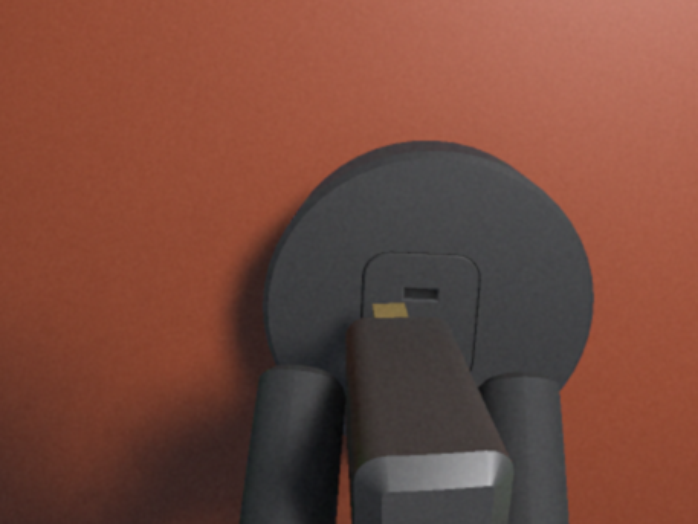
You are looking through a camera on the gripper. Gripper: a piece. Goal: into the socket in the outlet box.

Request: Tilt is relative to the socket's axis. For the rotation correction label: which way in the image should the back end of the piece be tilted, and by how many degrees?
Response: Left, 5°
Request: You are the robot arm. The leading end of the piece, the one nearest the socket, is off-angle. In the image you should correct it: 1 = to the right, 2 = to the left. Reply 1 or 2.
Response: 1
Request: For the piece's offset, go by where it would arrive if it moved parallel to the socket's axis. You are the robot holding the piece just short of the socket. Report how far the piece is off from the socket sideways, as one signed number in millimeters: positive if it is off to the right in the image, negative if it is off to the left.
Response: -6.7 mm
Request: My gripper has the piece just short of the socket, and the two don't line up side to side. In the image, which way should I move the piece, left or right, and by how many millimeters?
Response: Right, 6.7 mm
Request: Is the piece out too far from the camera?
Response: No
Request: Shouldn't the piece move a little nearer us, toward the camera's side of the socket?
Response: No
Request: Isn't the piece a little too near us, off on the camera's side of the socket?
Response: Yes
